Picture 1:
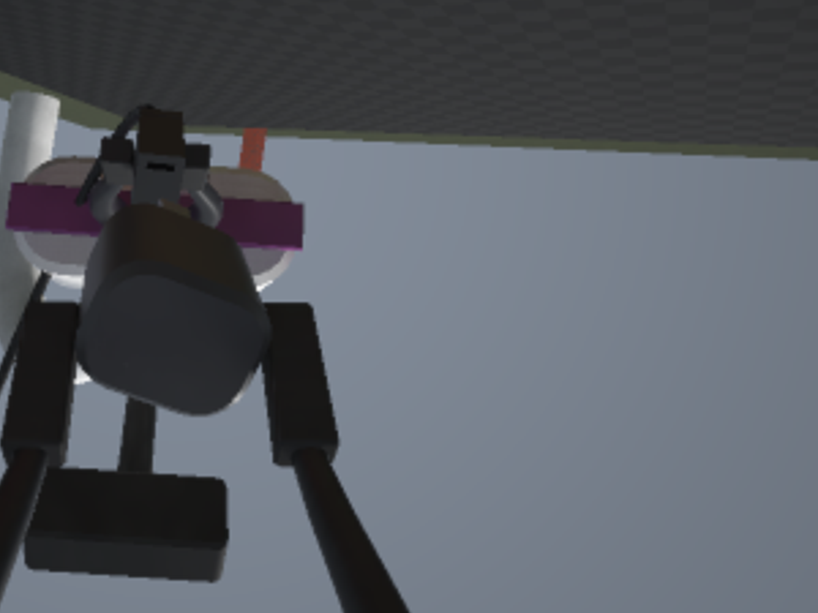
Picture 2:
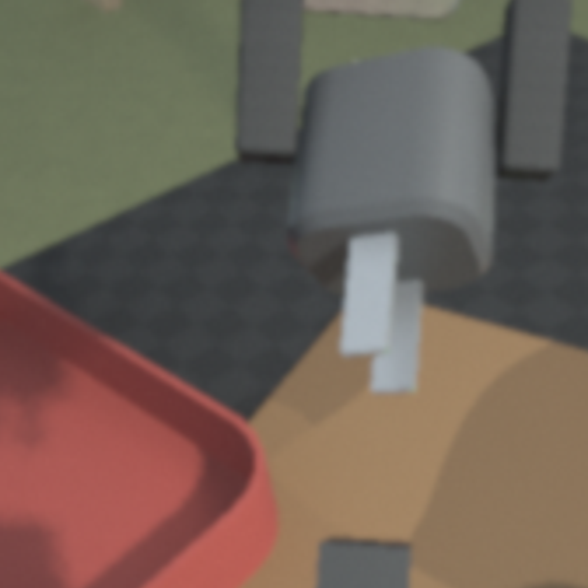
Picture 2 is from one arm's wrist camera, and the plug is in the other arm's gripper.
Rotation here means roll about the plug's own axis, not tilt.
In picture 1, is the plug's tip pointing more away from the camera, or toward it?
Away
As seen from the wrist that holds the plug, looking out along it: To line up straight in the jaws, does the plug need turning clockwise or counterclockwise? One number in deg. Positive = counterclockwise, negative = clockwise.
23
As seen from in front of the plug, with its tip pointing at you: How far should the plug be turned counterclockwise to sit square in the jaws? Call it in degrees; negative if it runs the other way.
-23
